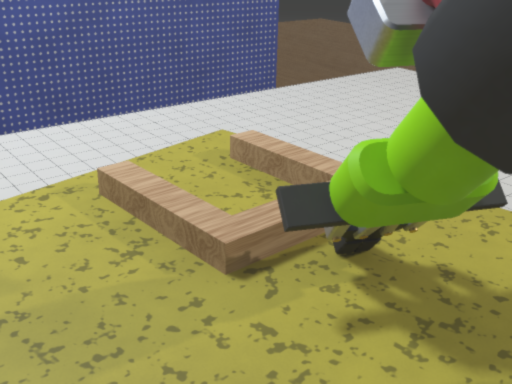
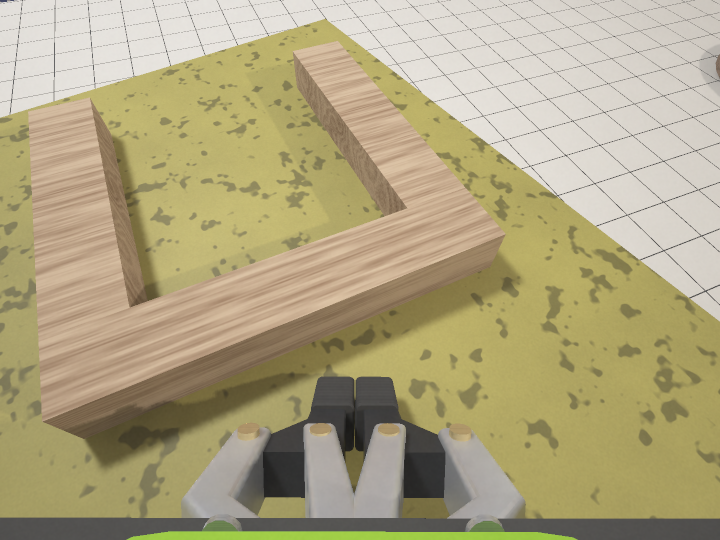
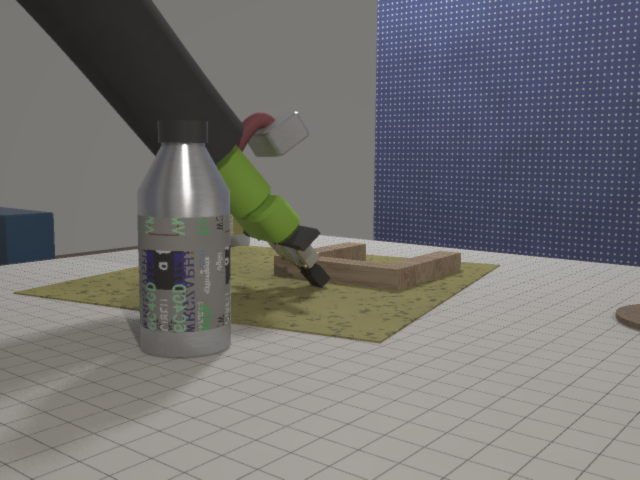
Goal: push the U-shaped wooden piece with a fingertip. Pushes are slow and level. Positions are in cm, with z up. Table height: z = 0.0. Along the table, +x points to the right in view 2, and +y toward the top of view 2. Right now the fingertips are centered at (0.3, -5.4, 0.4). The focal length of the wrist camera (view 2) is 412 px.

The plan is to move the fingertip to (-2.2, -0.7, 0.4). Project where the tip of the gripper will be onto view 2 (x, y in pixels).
(283, 266)

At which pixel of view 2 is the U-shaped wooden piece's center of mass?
(257, 209)

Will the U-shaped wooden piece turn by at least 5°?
No.
